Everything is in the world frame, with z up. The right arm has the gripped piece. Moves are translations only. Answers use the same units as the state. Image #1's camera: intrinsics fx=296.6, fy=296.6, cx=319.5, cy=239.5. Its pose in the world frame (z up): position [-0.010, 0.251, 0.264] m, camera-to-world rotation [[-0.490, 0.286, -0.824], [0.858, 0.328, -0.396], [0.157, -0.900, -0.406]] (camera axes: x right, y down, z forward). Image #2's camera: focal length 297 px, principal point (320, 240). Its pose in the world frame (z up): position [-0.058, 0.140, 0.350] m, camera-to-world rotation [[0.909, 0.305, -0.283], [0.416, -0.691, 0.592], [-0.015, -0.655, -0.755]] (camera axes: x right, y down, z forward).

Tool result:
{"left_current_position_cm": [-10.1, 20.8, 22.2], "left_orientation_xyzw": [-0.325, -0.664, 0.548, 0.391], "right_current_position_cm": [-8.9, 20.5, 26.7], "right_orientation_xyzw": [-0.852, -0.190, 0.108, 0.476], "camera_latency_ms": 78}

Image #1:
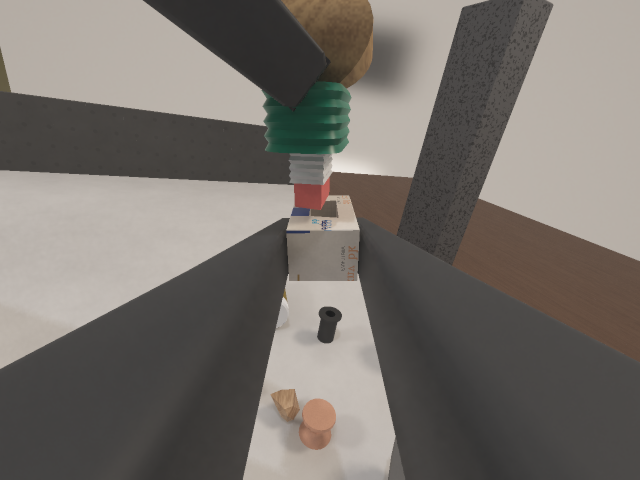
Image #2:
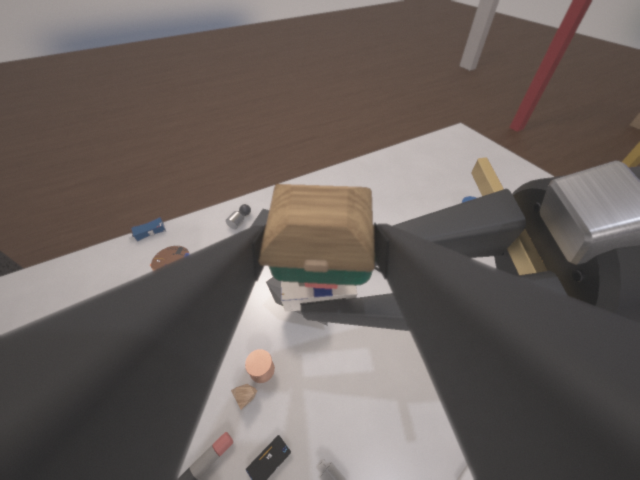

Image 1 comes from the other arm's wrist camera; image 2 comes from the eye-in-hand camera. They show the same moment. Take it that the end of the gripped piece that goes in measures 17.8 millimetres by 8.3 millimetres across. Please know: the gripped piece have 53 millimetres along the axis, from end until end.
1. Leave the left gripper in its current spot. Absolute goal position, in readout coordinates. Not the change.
[-10.1, 20.8, 22.2]

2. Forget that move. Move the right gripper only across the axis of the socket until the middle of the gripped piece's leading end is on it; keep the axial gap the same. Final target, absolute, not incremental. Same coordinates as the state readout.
[-9.3, 20.6, 26.8]
